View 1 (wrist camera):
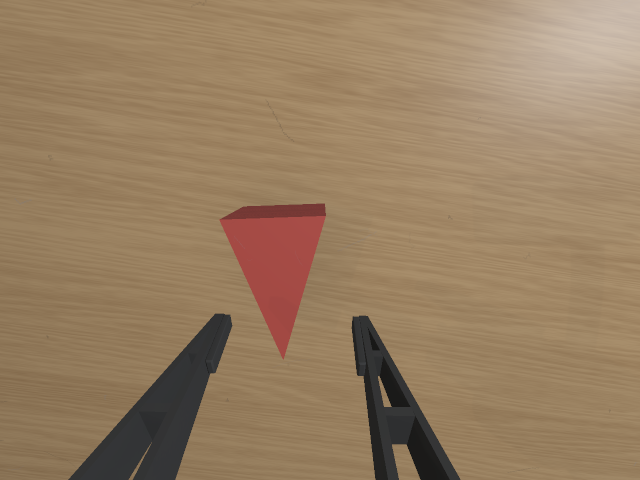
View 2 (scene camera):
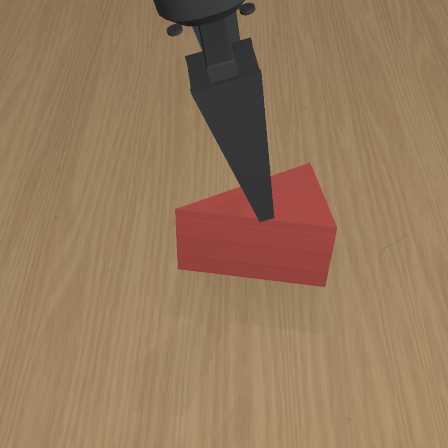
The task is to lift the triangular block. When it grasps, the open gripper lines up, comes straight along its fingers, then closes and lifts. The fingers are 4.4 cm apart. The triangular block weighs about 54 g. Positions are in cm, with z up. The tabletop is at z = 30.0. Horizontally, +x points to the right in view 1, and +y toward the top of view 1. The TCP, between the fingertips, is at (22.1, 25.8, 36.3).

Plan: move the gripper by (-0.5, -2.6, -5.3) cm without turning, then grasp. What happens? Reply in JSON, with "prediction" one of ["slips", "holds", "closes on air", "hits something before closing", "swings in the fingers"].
{"prediction": "holds"}

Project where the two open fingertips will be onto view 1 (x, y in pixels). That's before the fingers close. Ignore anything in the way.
(254, 313) and (333, 315)
